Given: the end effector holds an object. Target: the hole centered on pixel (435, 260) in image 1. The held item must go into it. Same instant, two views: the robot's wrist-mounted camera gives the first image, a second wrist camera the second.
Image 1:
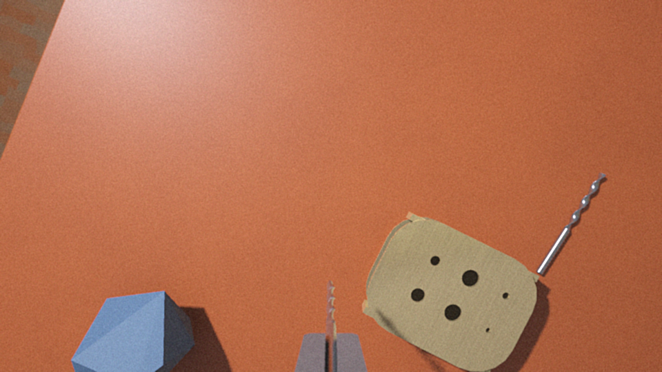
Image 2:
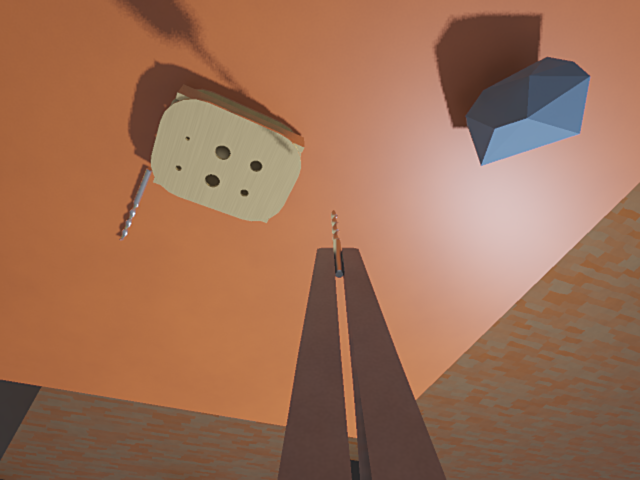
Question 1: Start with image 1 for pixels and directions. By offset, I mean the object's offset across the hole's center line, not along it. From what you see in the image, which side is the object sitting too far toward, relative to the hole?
The left
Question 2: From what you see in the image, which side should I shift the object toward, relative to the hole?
The right
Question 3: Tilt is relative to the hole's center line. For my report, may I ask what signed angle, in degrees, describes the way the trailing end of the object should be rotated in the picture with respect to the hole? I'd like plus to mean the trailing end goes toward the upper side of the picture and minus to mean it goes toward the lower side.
+11°
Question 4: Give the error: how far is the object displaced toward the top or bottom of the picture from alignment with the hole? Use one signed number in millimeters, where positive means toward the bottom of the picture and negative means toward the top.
+4 mm
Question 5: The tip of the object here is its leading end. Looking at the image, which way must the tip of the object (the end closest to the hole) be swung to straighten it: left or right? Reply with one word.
right
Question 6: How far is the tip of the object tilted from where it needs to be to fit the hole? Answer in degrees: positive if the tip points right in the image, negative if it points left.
-3°
